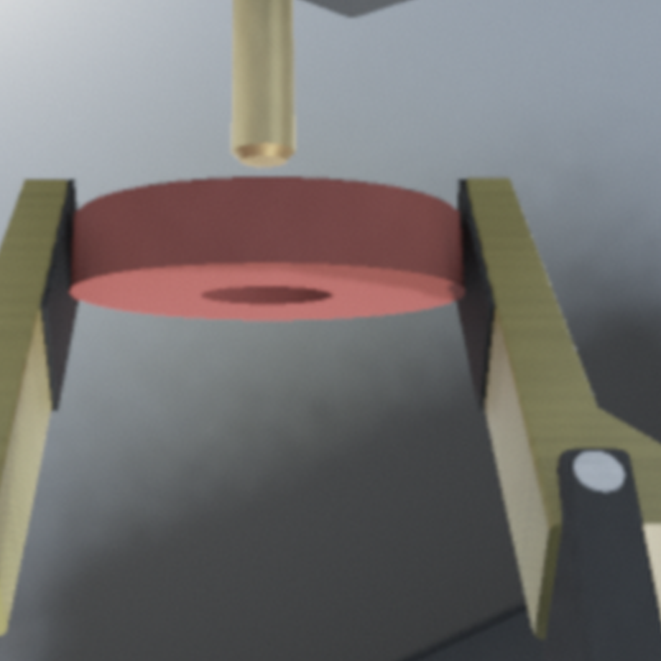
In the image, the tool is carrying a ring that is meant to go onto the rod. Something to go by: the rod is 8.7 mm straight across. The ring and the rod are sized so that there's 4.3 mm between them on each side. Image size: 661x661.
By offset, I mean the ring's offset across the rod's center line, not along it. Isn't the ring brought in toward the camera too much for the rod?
No

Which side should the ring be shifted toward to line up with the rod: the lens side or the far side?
the lens side

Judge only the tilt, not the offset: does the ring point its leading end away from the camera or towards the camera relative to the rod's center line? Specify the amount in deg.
0 deg
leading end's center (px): (266, 219)
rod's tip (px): (263, 161)
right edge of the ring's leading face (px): (457, 219)
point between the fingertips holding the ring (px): (266, 228)
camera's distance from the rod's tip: 16.7 cm
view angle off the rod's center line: 76 deg

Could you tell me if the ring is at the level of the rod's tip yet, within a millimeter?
no
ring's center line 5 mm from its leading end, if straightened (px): (266, 257)
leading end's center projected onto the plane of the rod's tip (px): (266, 166)
